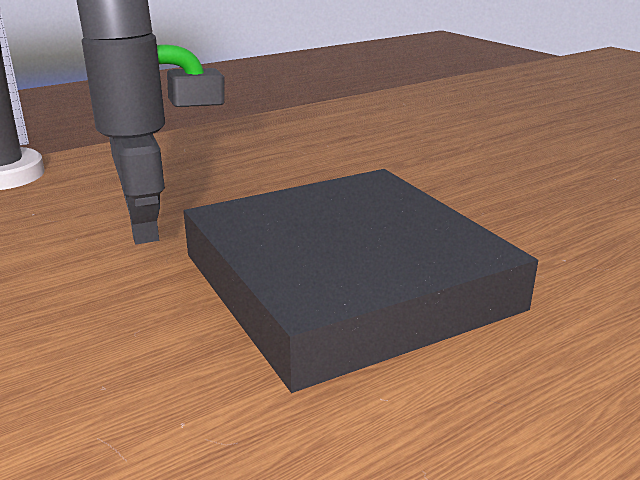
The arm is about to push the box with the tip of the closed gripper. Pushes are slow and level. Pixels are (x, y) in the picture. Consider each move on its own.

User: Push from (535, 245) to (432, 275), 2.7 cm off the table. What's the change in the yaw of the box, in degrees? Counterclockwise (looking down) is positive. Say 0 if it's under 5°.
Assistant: -18

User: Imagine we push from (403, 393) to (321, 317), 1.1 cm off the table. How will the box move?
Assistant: It slides, and turns clockwise by about 15° (seen from above).

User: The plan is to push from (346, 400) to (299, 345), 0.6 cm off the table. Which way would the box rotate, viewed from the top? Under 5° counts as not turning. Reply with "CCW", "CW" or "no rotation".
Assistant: CW

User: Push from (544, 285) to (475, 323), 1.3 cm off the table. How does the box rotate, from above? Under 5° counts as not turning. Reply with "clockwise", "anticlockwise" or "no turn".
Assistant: clockwise

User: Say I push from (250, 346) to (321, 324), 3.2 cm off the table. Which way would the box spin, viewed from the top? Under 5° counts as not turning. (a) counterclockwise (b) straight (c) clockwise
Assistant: a

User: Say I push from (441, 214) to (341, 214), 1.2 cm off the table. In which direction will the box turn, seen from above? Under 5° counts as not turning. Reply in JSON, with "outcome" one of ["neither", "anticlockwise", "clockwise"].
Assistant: {"outcome": "anticlockwise"}

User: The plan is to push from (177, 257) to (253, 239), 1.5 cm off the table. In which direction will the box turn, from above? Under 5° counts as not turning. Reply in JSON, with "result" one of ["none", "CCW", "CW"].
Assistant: {"result": "CW"}
